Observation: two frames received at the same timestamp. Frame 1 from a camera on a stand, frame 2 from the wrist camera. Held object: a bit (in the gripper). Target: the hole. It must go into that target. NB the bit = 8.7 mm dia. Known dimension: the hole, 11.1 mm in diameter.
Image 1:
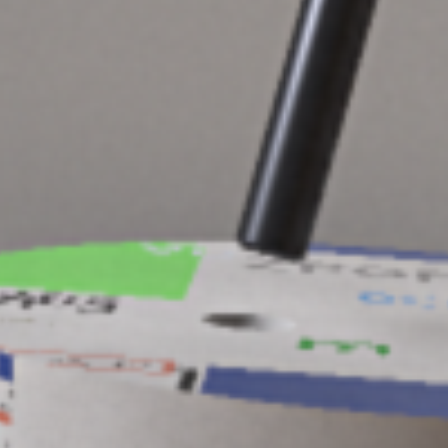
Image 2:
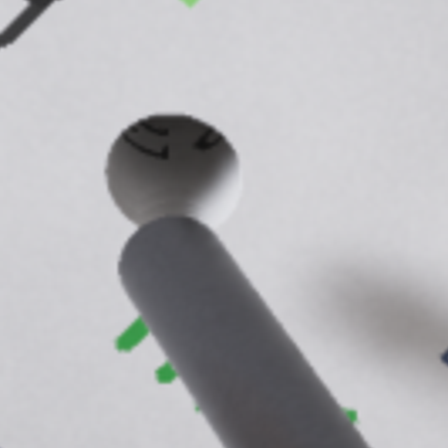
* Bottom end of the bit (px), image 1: (268, 255)
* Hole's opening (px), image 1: (248, 321)
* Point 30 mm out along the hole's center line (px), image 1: (266, 72)
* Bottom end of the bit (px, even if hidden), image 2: (169, 261)
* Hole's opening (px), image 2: (174, 176)
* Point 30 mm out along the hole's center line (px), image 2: (183, 347)
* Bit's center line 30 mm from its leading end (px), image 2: (291, 440)
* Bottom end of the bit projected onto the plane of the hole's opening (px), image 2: (167, 215)
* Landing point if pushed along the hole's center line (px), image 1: (263, 327)
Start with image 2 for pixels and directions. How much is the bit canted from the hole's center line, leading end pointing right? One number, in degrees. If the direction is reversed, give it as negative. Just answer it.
-15
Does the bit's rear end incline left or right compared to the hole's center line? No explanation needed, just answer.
Right
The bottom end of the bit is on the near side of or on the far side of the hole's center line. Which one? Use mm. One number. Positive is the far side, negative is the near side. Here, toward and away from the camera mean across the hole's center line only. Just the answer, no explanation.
3.5
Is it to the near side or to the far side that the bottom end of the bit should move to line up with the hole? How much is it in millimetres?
Near side, 3.5 mm
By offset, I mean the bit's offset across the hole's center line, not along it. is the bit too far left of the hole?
yes
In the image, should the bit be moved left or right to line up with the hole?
Right
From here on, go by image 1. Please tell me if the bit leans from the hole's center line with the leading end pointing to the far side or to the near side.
Near side
